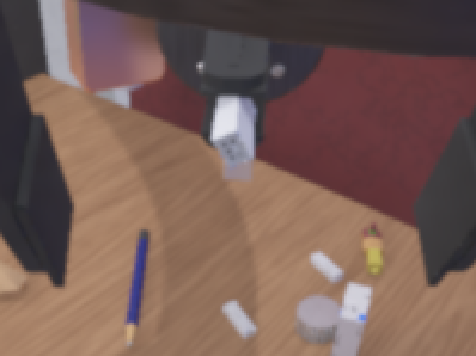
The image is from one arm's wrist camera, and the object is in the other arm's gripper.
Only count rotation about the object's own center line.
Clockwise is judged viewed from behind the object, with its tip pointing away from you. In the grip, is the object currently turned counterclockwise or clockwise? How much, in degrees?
Clockwise, 28.6°
